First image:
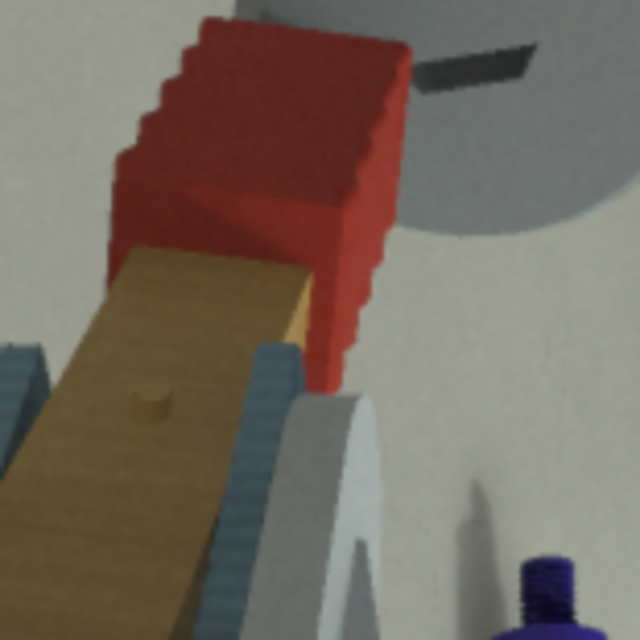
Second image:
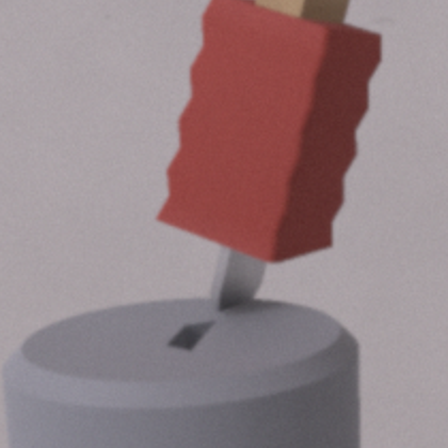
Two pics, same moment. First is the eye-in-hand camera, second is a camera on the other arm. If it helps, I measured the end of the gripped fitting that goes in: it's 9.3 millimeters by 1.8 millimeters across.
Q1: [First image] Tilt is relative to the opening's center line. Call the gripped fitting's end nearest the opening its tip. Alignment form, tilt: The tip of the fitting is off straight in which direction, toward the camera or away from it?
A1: The tip is off straight by 15° away from the camera.
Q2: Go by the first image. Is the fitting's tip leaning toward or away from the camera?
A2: It's leaning away from the camera.
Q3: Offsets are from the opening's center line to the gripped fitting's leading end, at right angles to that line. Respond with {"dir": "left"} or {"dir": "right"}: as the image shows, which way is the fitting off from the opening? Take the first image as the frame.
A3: {"dir": "left"}
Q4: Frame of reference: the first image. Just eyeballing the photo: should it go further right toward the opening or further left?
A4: It should go further right.
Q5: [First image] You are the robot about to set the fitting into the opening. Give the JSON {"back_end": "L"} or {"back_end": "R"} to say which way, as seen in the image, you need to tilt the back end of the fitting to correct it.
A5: {"back_end": "R"}
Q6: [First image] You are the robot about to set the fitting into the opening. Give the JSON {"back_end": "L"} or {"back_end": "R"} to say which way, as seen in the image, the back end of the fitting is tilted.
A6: {"back_end": "L"}
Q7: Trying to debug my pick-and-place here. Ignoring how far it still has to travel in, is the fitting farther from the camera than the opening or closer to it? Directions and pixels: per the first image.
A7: Farther
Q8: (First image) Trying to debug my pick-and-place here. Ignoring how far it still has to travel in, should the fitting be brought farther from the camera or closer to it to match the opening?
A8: Closer
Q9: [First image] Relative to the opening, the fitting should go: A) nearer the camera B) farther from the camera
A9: A
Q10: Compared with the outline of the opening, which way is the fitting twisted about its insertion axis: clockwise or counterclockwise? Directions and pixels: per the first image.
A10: It's twisted clockwise.
